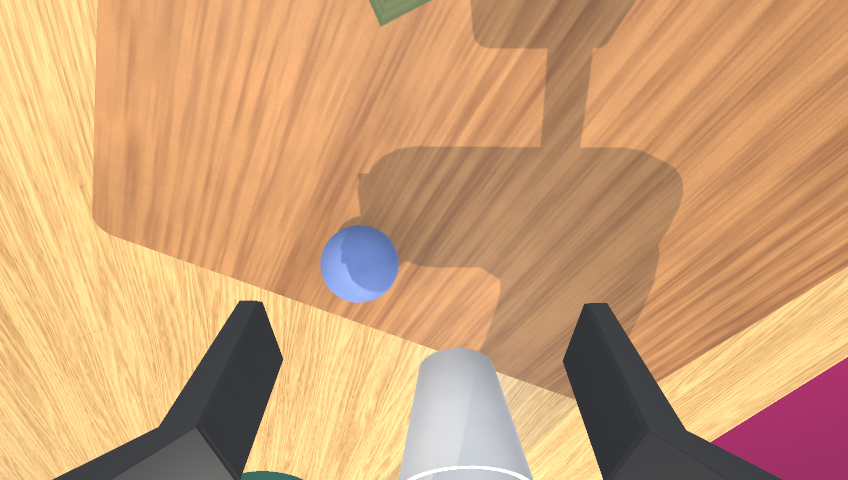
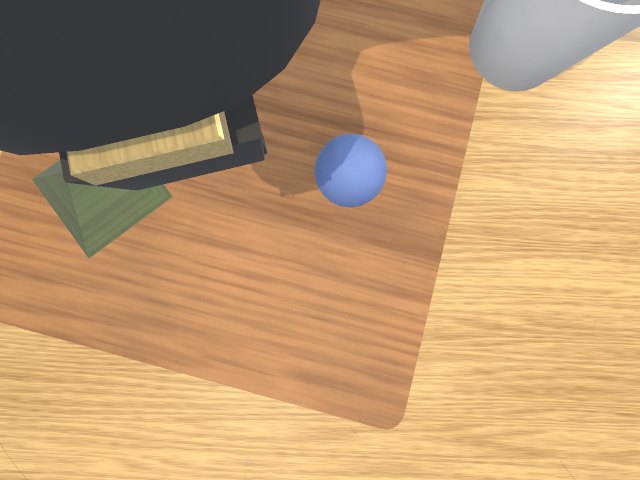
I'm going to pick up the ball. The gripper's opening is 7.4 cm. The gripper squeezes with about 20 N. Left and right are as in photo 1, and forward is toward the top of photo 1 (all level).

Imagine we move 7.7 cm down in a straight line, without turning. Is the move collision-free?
Yes
